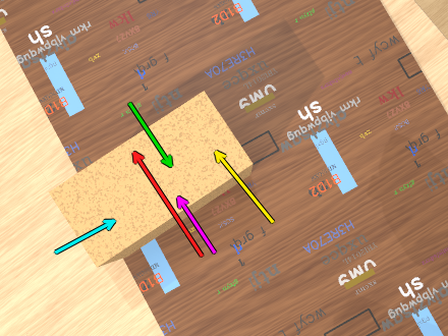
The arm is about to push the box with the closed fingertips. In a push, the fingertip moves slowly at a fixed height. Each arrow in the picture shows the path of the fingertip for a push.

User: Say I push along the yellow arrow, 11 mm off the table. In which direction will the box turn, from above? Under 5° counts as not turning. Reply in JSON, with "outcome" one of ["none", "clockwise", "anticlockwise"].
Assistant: {"outcome": "anticlockwise"}
